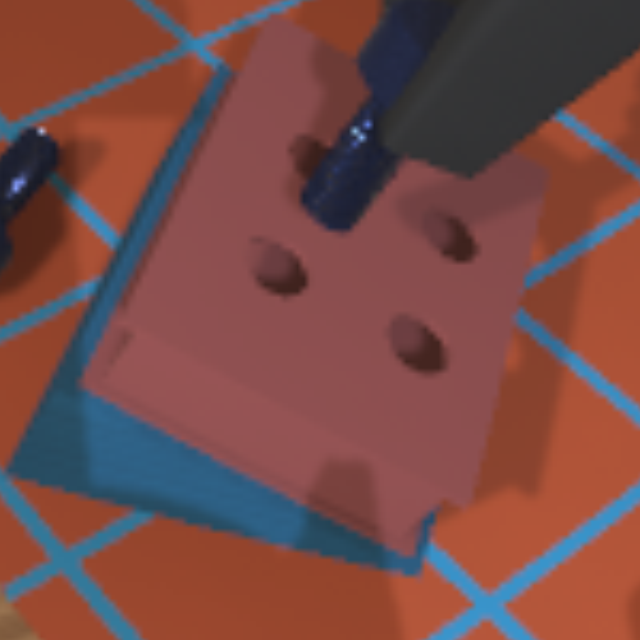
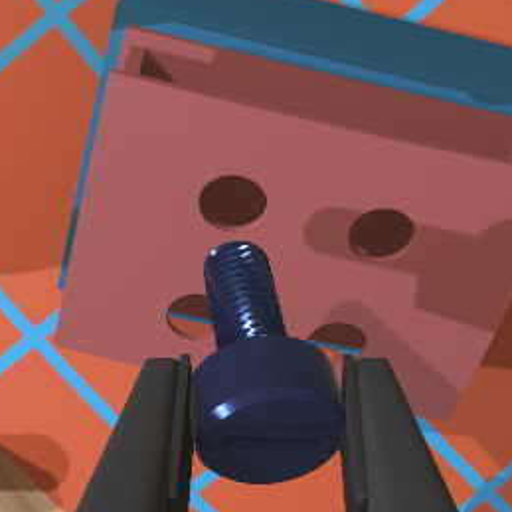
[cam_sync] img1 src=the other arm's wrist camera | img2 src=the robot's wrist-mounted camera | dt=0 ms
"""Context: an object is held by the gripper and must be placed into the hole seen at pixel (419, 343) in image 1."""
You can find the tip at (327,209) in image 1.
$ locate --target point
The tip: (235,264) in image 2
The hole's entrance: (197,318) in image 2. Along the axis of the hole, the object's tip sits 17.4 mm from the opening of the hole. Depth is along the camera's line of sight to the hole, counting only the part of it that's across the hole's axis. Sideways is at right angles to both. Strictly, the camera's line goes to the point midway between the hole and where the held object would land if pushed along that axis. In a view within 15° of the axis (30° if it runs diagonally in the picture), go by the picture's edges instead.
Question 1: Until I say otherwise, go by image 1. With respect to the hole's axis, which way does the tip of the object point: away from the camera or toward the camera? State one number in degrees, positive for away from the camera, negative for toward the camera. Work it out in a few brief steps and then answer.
If it were straight, the object would be seen about 46° from end-on
It's seen about 56° from end-on
Its rear end leans 56 - 46 = 10° away from the camera, so its tip points toward the camera
Answer: -10
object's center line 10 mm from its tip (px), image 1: (355,170)
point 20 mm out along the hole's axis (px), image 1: (473,285)
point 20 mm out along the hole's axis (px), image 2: (191,383)
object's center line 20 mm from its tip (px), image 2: (251,341)
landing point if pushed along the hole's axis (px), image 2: (238,210)
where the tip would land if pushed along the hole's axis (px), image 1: (286,263)
